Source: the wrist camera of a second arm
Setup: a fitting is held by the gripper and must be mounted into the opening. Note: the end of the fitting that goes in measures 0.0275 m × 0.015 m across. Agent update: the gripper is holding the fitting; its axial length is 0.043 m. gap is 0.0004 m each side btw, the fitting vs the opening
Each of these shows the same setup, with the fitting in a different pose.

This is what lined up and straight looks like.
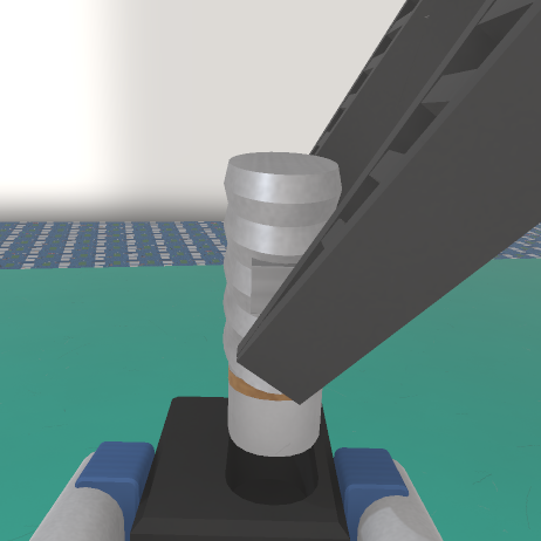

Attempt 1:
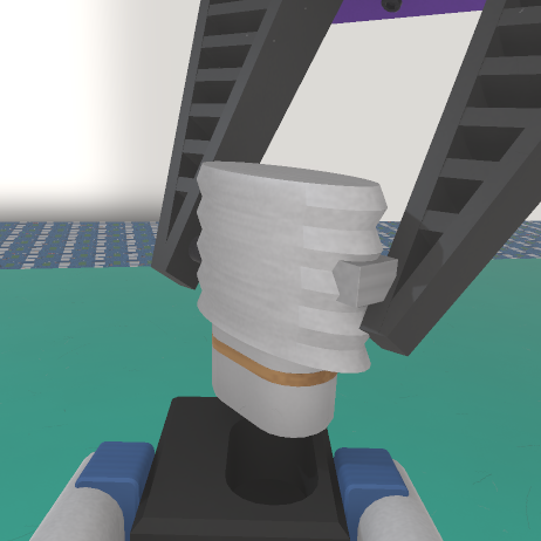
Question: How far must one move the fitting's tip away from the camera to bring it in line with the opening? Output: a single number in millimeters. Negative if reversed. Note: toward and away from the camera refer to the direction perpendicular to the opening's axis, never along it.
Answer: -8

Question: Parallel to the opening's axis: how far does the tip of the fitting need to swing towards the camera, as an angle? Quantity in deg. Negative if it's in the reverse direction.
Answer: 0.1

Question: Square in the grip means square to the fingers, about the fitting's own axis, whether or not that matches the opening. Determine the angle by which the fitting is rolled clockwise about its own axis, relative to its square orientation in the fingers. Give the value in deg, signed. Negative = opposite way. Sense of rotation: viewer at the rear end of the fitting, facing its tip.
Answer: 11.4

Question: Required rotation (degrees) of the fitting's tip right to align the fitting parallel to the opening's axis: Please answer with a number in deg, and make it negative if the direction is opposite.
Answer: 0.4

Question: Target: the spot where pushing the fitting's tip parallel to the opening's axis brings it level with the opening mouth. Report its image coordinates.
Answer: [269, 429]

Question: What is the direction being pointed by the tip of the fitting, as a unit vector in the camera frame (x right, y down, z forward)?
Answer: [-0.03, 0.94, 0.33]

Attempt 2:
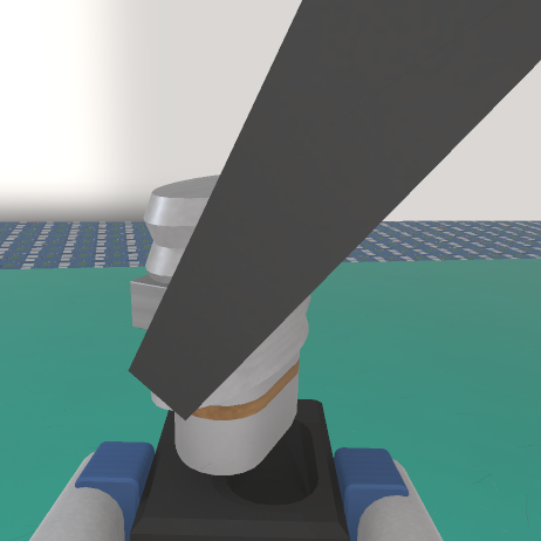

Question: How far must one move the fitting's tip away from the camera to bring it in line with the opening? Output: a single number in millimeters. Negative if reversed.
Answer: 1

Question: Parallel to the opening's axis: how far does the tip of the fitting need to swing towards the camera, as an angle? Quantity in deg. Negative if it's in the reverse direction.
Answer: 0.0

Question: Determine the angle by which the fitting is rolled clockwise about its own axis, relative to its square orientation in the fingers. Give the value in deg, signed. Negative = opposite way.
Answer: 7.1

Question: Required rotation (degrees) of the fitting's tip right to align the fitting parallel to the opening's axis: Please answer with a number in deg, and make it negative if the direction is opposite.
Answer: 0.0

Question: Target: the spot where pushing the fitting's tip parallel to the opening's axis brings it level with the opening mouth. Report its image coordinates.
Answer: [239, 457]

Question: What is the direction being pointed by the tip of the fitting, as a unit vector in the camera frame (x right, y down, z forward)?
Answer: [-0.02, 0.94, 0.33]

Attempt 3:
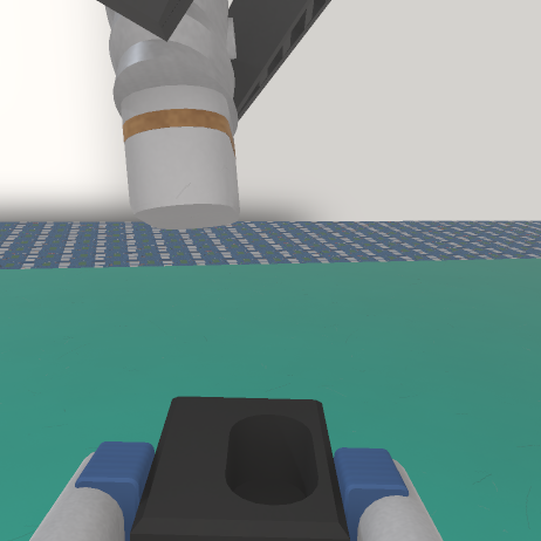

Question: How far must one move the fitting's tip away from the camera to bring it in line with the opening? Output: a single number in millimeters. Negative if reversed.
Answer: -1

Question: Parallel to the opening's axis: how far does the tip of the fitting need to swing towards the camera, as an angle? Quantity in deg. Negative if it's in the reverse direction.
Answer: -18.0

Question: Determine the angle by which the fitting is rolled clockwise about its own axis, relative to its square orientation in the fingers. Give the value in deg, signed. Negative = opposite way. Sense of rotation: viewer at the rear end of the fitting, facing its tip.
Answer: 0.0

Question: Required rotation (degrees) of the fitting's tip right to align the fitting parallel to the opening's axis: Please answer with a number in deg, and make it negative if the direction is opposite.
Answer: -5.6

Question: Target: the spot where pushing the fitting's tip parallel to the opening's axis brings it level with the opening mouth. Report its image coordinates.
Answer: [193, 451]

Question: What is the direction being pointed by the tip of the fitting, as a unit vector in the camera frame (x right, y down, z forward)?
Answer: [0.08, 1.00, 0.03]

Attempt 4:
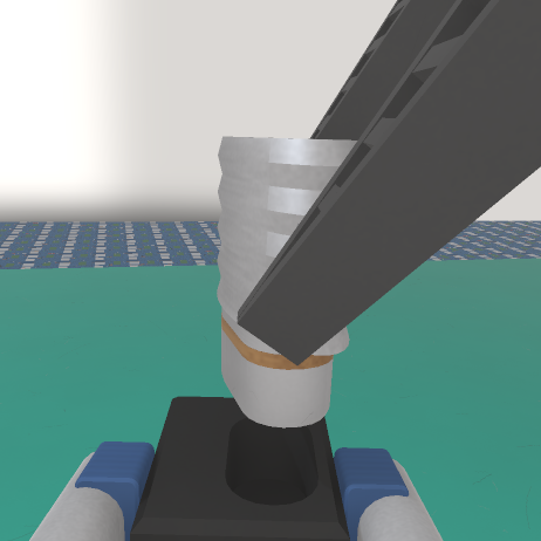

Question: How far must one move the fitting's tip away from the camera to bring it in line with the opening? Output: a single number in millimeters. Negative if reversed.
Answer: -2

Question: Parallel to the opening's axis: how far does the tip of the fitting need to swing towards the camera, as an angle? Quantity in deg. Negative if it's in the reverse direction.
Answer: -2.2

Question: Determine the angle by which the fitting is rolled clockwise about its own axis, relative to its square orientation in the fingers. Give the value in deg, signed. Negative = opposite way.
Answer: -17.4

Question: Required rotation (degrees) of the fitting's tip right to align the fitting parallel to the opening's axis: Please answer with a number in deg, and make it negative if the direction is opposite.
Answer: 0.1

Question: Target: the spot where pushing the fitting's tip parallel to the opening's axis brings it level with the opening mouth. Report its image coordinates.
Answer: [269, 446]

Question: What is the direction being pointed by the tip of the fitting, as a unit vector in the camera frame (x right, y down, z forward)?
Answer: [-0.03, 0.96, 0.29]
